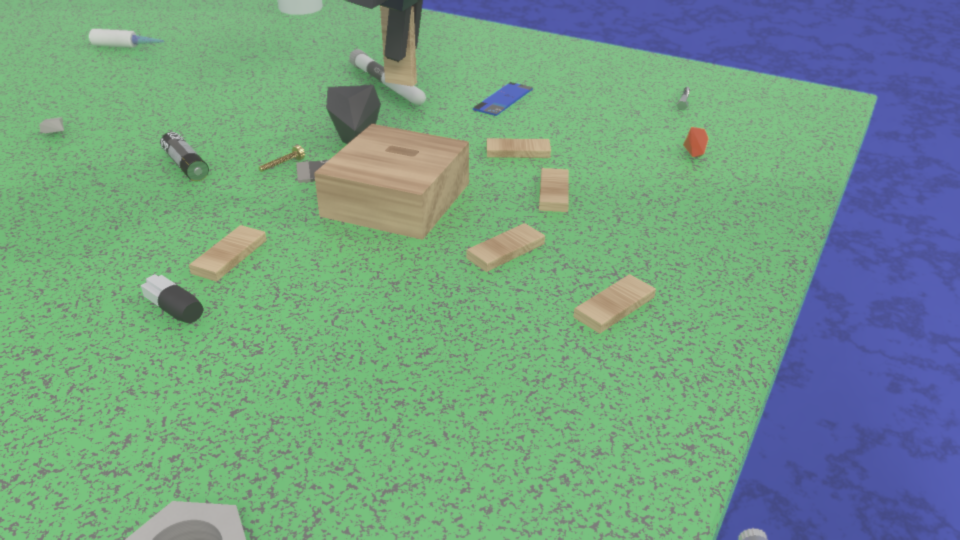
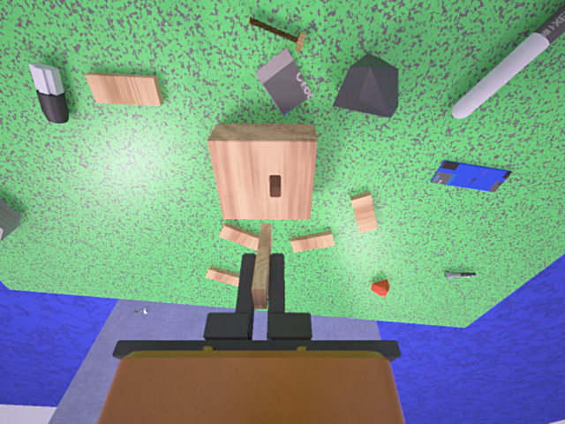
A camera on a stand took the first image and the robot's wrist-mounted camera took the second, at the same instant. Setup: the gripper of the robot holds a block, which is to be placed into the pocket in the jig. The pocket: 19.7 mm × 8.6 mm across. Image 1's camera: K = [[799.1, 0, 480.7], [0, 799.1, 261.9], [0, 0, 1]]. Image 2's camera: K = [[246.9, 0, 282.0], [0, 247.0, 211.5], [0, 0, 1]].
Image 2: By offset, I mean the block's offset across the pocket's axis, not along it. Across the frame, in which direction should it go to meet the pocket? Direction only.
right
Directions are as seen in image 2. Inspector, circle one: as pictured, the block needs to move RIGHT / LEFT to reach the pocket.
Right
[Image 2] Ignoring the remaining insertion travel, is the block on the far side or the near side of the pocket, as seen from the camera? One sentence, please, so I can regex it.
It is on the far side.
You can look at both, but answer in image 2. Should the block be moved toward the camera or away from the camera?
toward the camera
